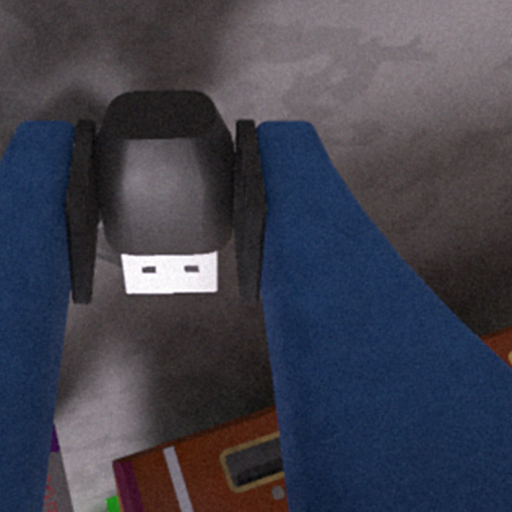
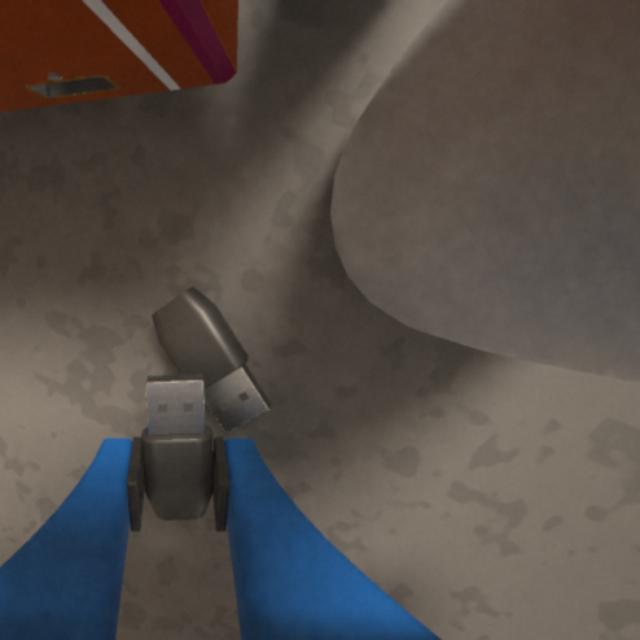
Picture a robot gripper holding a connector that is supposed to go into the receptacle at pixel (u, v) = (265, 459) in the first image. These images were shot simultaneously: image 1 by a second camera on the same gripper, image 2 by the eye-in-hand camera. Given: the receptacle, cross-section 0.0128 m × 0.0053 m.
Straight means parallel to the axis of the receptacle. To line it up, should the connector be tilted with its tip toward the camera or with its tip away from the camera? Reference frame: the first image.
Tilt it 2° with its tip away from the camera.

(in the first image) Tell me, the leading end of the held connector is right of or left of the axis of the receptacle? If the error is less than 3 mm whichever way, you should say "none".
left

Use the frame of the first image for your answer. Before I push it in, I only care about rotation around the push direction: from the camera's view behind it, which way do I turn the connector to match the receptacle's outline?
Counterclockwise

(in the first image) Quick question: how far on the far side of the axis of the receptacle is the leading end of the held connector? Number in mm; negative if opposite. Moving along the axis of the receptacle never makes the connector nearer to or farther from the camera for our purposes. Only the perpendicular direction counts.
+4

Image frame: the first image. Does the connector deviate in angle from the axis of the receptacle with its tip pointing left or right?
right

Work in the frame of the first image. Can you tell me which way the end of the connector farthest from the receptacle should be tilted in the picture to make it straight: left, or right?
Right
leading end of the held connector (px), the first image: (172, 277)
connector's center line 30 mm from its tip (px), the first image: (161, 129)
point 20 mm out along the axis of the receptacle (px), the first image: (274, 413)
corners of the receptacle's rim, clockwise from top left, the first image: (223, 455), (294, 431), (307, 463), (234, 488)
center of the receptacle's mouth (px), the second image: (73, 87)
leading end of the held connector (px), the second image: (174, 378)
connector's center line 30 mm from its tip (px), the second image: (180, 501)
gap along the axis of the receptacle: 50 mm
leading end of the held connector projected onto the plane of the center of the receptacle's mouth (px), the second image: (169, 98)
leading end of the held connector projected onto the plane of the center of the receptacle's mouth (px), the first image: (175, 420)

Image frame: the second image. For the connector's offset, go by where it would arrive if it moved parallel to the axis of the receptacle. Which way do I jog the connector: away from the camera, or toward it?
toward

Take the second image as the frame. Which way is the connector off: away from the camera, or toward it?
away
